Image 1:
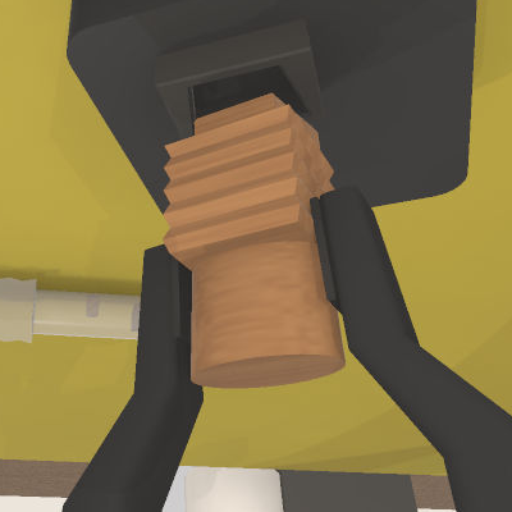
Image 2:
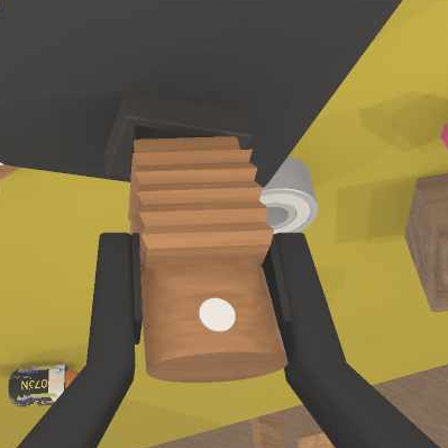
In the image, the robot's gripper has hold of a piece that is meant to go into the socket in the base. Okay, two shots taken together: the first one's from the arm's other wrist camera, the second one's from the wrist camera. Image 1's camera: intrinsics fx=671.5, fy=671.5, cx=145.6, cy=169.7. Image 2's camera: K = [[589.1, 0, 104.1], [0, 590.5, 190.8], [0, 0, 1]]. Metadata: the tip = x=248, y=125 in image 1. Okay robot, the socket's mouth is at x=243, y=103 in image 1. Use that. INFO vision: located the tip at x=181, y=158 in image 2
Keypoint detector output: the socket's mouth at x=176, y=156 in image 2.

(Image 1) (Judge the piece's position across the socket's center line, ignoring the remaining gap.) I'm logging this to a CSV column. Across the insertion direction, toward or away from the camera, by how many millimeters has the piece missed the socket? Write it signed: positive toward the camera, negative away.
-2.8

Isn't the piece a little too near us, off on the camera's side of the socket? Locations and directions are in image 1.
No

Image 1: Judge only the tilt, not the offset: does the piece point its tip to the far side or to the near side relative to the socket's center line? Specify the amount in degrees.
2° to the near side

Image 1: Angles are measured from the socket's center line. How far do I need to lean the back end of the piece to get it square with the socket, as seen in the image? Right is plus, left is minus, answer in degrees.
2°

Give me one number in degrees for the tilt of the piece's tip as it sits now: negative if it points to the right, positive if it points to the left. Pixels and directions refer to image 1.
-2°

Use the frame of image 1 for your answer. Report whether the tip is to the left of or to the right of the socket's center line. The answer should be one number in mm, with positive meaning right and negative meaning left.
0.5

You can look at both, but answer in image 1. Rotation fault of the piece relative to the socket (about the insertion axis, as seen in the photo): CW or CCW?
CCW

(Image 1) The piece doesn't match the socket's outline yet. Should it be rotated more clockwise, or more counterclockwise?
It should be rotated more clockwise.
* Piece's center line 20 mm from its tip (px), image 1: x=254, y=220
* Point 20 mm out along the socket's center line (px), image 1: x=253, y=193
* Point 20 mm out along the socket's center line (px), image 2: x=183, y=233
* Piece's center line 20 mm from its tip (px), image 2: x=194, y=237
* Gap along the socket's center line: 3.0 mm
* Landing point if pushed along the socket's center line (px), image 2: x=180, y=148
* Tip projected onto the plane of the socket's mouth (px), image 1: x=247, y=113

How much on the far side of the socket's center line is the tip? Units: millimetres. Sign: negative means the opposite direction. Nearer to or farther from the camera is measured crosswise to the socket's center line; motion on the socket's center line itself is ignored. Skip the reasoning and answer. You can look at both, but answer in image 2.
-2.7

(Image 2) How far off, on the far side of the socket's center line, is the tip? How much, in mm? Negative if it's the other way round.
-2.7
